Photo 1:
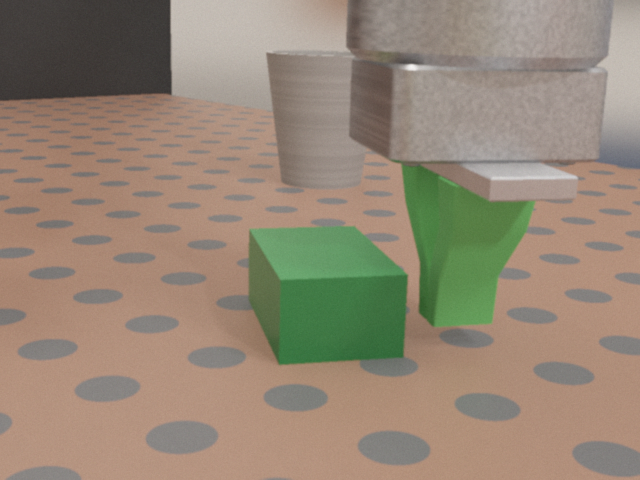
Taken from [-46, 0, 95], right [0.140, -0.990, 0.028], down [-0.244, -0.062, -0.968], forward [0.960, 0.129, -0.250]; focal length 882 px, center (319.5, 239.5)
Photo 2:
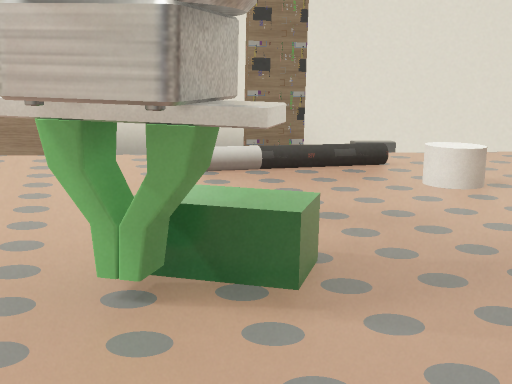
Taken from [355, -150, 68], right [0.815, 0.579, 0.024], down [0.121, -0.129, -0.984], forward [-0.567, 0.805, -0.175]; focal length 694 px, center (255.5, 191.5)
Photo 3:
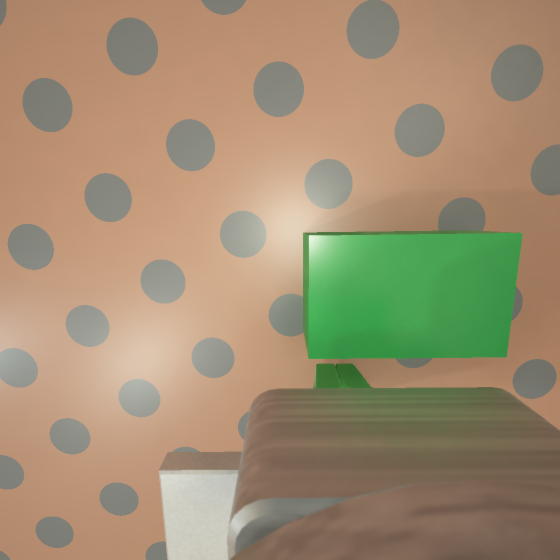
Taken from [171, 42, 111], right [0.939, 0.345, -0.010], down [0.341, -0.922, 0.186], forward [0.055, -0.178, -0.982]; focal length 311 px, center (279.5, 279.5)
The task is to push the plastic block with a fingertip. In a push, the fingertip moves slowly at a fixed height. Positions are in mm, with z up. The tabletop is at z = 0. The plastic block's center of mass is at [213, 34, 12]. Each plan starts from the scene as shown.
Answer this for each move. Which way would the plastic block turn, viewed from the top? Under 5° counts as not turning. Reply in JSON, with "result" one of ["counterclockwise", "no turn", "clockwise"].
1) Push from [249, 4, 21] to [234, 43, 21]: {"result": "counterclockwise"}
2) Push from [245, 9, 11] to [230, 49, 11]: {"result": "counterclockwise"}
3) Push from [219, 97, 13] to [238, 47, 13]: {"result": "clockwise"}
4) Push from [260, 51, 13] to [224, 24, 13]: {"result": "clockwise"}
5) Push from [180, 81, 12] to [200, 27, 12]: {"result": "counterclockwise"}
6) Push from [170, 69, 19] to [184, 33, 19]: {"result": "counterclockwise"}
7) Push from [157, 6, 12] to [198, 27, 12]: {"result": "no turn"}
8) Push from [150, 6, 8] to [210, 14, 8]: {"result": "counterclockwise"}
